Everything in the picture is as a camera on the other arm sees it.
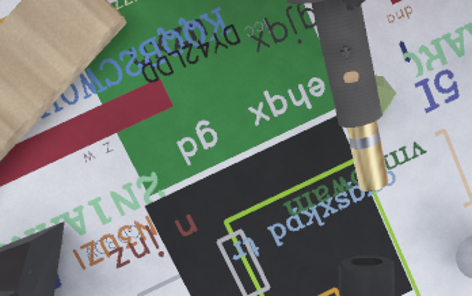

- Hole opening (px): x=366, y=261
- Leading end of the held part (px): x=374, y=185
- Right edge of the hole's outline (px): x=383, y=261
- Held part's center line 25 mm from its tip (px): x=340, y=25
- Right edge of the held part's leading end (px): x=388, y=182
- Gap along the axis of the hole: 12.1 mm
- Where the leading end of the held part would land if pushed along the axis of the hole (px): x=374, y=257
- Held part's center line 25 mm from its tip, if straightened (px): x=372, y=17
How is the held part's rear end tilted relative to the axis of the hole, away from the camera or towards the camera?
Towards
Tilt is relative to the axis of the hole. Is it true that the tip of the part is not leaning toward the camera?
Yes
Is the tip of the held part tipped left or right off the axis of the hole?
Right
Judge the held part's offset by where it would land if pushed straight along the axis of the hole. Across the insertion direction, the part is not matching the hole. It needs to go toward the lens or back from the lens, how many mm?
Toward the lens, 2.9 mm.
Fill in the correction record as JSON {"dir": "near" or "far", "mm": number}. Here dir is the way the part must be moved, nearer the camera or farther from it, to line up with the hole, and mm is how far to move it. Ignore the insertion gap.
{"dir": "near", "mm": 2.9}
